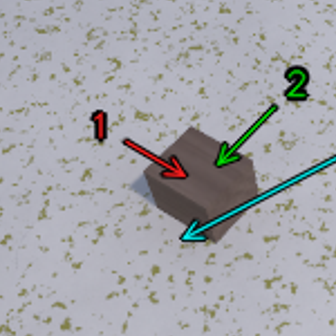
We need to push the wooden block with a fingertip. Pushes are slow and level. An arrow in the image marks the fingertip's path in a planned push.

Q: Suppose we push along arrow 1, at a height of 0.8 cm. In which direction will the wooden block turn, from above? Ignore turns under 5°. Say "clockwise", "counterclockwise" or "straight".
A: straight
